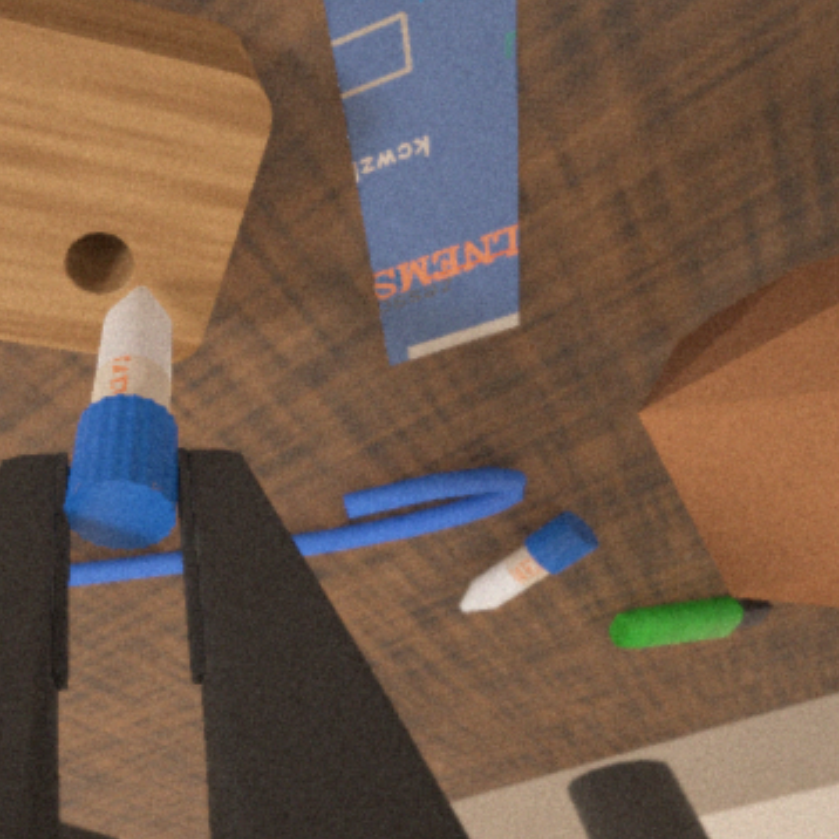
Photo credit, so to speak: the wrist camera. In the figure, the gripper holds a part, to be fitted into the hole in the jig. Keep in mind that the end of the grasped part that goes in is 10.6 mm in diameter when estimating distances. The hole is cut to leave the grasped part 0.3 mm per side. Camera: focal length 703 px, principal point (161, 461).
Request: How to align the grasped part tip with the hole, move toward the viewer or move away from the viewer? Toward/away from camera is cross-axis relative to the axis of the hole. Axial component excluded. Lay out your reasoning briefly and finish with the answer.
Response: Tip at (141, 293), hole at (100, 265)
Gap along the axis ≈ 4.1 mm
Pushed straight in, it lands at (140, 279)
Its miss has a component of 15.4 px away from the viewer
Scale that way ≈ 5.42 px/mm
Offset = 15.4 / 5.42 = 2.8 mm
Final answer: Toward
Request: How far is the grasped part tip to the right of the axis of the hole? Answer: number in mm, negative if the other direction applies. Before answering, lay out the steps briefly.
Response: Tip at (141, 293), hole at (100, 265)
Gap along the axis ≈ 4.1 mm
Pushed straight in, it lands at (140, 279)
Its miss has a component of 39.6 px to the right
Scale that way ≈ 6.1 px/mm
Offset = 39.6 / 6.1 = 6.5 mm
Final answer: +6.5
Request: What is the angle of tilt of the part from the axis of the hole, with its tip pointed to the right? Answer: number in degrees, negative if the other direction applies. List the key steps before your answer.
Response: Tip at (141, 293)
30 mm back along its center line: (129, 422)
If it were straight, that would be at (151, 417)
The difference has a component of 21.8 px to the left
At about 7.55 px/mm, that's 21.8 / 7.55 = 2.9 mm
Its rear end leans asin(2.9 / 30) = 6° that way, so its tip points to the right
Final answer: +6
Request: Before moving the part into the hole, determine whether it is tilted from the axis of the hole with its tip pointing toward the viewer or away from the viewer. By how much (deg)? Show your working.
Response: Tip at (141, 293)
30 mm back along its center line: (129, 422)
If it were straight, that would be at (151, 417)
The difference has a component of 4.2 px away from the viewer
At about 5.58 px/mm, that's 4.2 / 5.58 = 0.8 mm
Its rear end leans asin(0.8 / 30) = 2° that way, so its tip points toward the viewer
Final answer: 2 deg toward
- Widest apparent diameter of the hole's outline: 69 px
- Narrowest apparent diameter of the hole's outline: 61 px
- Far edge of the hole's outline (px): (102, 294)
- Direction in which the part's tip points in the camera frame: [0.04, -0.73, 0.68]
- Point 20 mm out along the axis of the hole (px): (100, 338)
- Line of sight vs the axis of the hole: 30 deg
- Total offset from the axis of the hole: 7.1 mm
